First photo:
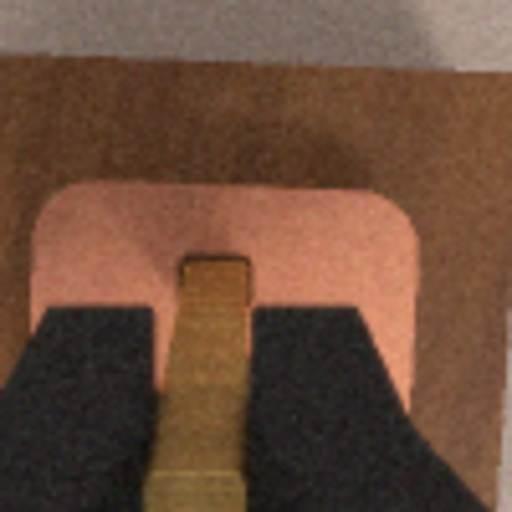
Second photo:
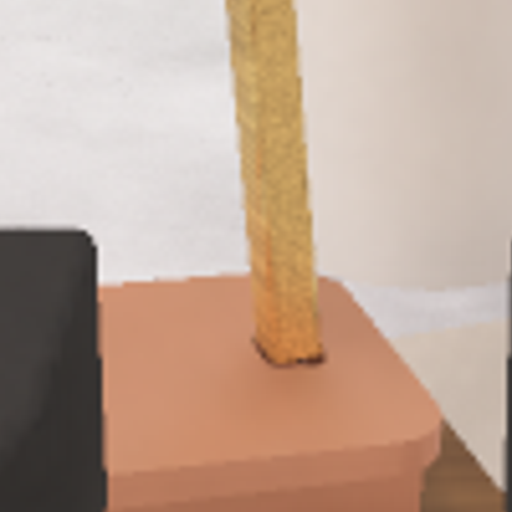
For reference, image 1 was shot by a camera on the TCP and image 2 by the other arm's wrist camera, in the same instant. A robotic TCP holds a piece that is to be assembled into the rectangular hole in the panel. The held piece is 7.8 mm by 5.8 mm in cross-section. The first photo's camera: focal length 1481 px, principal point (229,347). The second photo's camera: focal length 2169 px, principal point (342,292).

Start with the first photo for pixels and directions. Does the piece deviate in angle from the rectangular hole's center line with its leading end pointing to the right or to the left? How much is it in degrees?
0 degrees
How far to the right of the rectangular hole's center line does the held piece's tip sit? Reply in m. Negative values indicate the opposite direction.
0.0002
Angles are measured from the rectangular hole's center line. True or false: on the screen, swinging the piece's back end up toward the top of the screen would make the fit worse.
False
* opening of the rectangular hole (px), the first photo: (214,283)
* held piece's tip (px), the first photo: (216,285)
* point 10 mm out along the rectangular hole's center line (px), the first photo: (213,292)
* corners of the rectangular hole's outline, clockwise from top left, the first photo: (180,254), (251,257), (249,311), (178,309)
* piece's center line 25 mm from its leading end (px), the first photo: (211,337)
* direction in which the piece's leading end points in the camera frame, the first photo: [0.01, -0.26, 0.97]
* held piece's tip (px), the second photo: (288,346)
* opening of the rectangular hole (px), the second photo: (289,349)
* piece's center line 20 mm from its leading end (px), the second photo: (275,183)
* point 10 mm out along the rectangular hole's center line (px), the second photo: (292,268)
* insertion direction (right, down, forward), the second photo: [-0.05, 0.91, 0.40]
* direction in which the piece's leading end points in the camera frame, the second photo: [0.06, 0.90, 0.43]
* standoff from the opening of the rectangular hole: 0.0005 m
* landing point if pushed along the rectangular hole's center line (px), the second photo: (288,350)
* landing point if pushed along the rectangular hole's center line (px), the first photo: (216,284)
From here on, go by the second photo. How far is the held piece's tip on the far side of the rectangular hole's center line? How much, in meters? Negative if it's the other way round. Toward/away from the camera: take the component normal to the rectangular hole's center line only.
-0.0003
